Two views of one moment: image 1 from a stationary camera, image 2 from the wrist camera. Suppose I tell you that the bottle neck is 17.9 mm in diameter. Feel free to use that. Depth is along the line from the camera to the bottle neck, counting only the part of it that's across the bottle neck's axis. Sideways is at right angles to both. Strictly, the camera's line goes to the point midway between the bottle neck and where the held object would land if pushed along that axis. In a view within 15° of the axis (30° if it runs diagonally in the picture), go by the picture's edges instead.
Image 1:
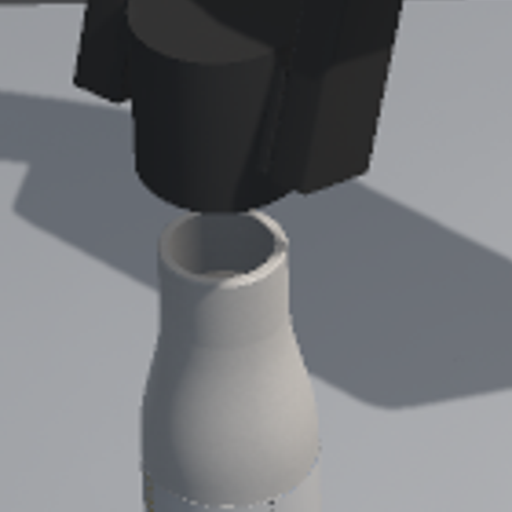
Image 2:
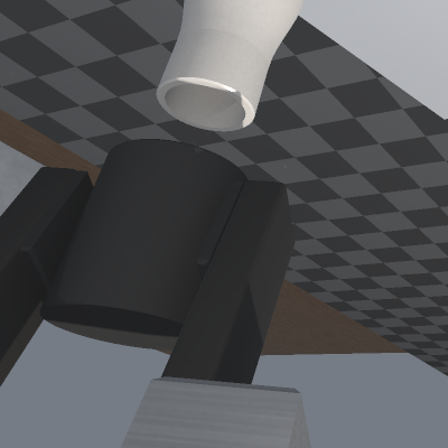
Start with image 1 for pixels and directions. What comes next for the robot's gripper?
It's lined up and straight, so push it straight on.
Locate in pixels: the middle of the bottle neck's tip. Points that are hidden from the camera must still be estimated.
[221, 244]
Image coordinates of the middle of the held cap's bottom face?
[222, 161]
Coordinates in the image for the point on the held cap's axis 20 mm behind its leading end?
[217, 40]
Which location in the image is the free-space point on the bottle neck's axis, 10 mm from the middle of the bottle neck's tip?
[219, 186]
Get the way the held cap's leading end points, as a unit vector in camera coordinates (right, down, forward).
[0.00, 0.73, 0.69]
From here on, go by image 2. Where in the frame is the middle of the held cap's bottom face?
[180, 173]
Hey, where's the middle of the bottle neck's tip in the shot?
[205, 107]
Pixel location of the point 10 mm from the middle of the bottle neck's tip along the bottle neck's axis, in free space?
[188, 155]
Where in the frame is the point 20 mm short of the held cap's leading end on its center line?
[138, 294]
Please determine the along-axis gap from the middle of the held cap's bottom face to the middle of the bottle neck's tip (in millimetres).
14 mm
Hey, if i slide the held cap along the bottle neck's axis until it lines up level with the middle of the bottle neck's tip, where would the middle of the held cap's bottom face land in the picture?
[204, 104]
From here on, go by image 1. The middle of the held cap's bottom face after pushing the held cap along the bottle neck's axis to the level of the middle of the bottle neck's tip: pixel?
[225, 241]
